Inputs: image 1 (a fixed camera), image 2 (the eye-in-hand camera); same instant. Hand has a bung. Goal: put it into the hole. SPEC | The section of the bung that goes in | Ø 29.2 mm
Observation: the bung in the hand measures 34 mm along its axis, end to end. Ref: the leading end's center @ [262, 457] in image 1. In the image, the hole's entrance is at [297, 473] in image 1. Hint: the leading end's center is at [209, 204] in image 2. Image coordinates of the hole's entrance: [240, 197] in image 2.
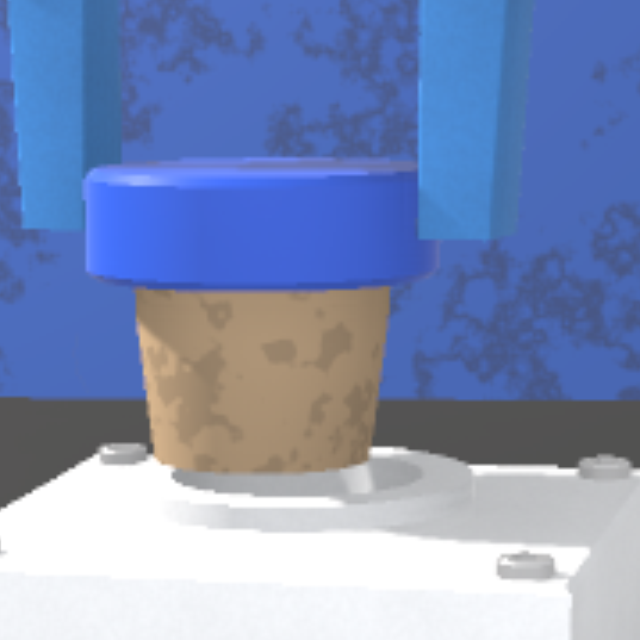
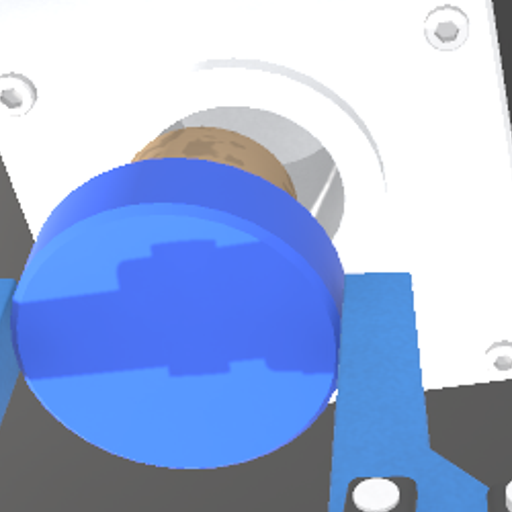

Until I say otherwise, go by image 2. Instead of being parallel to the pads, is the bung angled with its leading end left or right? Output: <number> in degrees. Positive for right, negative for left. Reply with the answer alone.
0
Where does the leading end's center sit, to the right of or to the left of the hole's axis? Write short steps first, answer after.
Leading end at [209, 204], hole at [240, 197]
Gap along the axis ≈ 1.7 mm
Pushed straight in, it lands at [210, 198]
Its miss has a component of 29.8 px left
Scale that way ≈ 7.1 px/mm
Offset = 29.8 / 7.1 = 4.2 mm
Answer: left
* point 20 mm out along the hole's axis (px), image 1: [295, 302]
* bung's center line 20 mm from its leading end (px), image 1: [262, 286]
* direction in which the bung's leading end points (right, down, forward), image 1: [0.01, 0.98, 0.21]
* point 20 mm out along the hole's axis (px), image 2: [226, 279]
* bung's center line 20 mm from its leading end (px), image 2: [191, 285]
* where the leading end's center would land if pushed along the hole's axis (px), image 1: [262, 471]
